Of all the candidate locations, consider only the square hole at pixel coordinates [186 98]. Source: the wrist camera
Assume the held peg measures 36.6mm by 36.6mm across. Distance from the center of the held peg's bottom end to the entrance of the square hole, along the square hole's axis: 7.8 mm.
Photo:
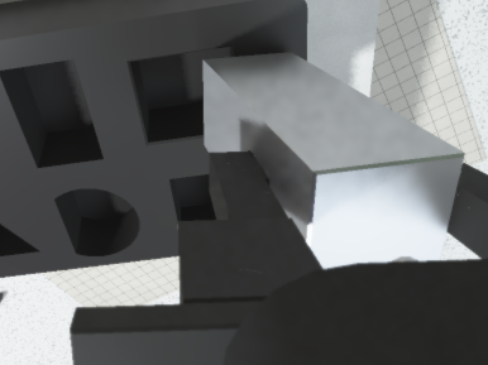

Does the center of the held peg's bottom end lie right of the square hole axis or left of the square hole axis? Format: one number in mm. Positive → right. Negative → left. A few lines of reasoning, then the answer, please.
Tip at (246, 99), square hole at (186, 98)
Gap along the axis ≈ 7.8 mm
Pushed straight in, it lands at (243, 89)
Its miss has a component of 57.5 px right
Scale that way ≈ 2.34 px/mm
Offset = 57.5 / 2.34 = 24.6 mm
=> 24.6
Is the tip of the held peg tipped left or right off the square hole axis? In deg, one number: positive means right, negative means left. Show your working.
Tip at (246, 99)
50 mm back along its center line: (291, 144)
If it were straight, that would be at (265, 175)
The difference has a component of 29.6 px right
At about 3.02 px/mm, that's 29.6 / 3.02 = 9.8 mm
Its rear end leans asin(9.8 / 50) = 11° that way, so its tip points left
=> -11
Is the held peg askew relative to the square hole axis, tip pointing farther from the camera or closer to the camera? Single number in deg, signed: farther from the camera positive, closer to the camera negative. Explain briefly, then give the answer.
Tip at (246, 99)
50 mm back along its center line: (291, 144)
If it were straight, that would be at (265, 175)
The difference has a component of 22.5 px closer to the camera
At about 2.3 px/mm, that's 22.5 / 2.3 = 9.8 mm
Its rear end leans asin(9.8 / 50) = 11° that way, so its tip points farther from the camera
=> 11
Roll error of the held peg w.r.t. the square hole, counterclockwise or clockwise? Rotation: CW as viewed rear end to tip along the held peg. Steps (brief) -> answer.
Across its tip, its midline runs from (204, 103) to (286, 95)
Matched to the square hole, that would run from (205, 108) to (286, 89)
So it's rolled about 8° clockwise
=> Clockwise
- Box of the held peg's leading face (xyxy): [204, 53, 288, 142]
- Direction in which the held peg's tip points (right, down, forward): [-0.18, -0.43, 0.89]
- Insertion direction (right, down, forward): [-0.03, -0.64, 0.77]
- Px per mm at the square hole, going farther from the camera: 2.0
